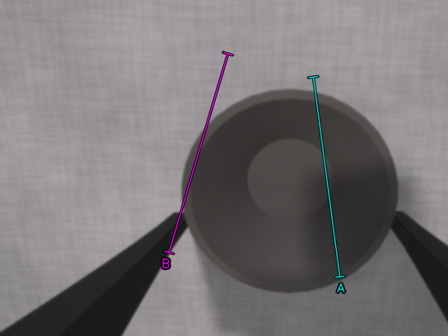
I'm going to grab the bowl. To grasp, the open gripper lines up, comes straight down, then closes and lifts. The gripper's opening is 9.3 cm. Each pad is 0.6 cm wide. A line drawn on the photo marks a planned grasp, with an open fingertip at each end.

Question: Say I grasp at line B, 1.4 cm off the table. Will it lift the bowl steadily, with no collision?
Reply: No.
